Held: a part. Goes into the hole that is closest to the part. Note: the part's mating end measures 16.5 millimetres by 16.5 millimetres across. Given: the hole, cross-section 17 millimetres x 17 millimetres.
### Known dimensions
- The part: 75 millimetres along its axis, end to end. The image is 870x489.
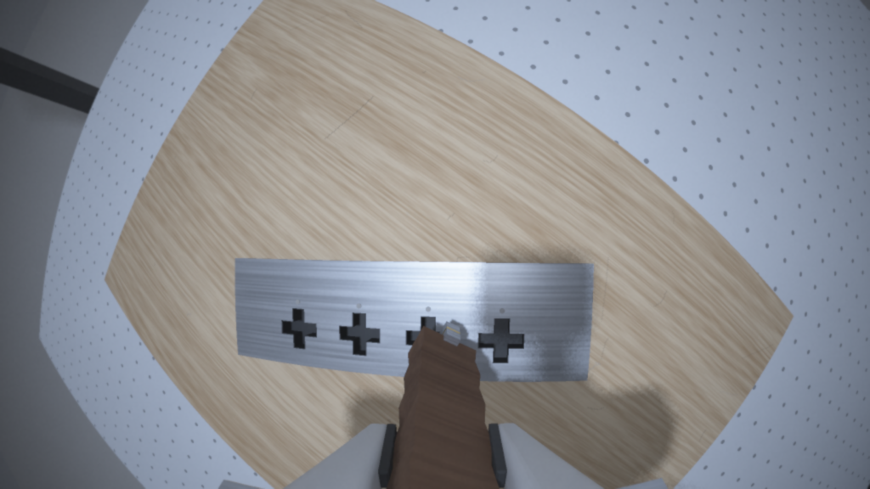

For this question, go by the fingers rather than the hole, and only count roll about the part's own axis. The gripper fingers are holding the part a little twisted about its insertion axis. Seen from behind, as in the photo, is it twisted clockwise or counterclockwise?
Clockwise
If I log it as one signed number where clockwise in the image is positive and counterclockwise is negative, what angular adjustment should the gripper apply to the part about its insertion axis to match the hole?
-28°
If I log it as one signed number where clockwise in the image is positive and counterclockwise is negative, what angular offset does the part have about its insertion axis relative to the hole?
28°
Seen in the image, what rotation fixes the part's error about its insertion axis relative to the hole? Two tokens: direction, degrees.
anticlockwise 28
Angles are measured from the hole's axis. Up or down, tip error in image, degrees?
Up 15°
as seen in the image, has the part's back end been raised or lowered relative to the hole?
it's been lowered.
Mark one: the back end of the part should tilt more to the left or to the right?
left
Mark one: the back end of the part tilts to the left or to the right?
right
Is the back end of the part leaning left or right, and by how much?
Right, 7°
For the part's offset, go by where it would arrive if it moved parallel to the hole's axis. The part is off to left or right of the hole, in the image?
Right
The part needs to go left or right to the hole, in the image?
Left
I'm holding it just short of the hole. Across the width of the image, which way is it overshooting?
To the right.
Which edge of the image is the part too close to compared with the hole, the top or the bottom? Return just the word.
top
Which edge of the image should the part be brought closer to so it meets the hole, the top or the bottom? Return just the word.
bottom
